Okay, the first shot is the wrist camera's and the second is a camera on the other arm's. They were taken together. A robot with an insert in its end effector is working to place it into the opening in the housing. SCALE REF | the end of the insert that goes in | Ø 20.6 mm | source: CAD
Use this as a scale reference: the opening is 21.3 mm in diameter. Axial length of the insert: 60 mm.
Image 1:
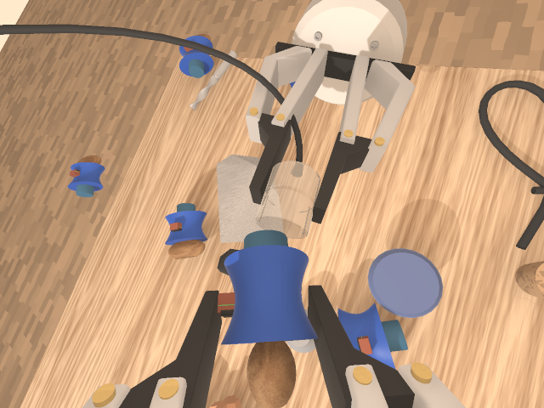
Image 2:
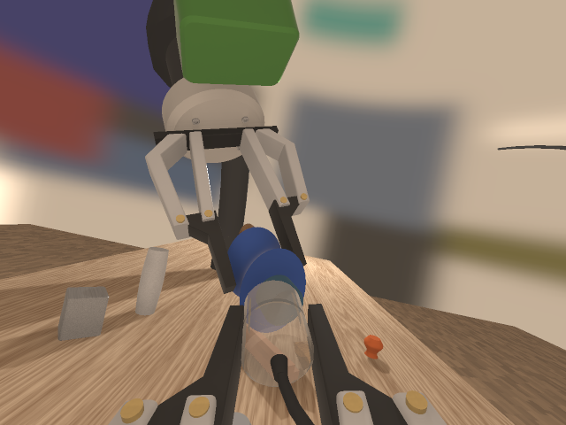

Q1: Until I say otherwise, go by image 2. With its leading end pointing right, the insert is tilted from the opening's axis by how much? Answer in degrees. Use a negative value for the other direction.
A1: 18

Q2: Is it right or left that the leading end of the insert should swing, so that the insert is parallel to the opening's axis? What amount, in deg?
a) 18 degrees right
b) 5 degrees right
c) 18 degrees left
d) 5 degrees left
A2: c

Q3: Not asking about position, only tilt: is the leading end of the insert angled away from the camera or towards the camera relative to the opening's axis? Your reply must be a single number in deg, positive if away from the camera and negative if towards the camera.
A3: 7

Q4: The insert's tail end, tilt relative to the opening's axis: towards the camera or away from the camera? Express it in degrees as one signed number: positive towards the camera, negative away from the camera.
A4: 7

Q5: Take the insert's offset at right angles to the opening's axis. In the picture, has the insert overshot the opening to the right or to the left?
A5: It has overshot to the right.

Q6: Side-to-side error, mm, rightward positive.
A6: 5.6 mm

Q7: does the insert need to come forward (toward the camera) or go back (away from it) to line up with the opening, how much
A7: forward, 6.3 mm
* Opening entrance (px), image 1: (281, 228)
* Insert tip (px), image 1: (265, 238)
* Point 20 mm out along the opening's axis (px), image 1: (269, 271)
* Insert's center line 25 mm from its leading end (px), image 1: (268, 293)
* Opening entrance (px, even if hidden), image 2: (272, 305)
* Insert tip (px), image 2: (285, 308)
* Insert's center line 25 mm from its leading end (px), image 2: (265, 280)
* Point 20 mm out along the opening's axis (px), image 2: (269, 281)
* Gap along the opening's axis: 4.8 mm
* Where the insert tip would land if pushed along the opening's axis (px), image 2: (286, 314)
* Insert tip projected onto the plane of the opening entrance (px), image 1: (268, 229)
